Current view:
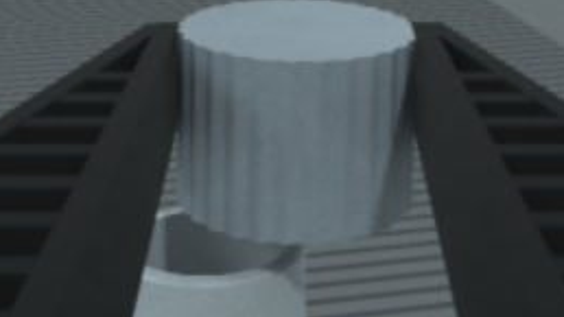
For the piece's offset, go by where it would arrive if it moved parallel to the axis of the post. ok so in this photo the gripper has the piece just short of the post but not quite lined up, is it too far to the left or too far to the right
too far to the right
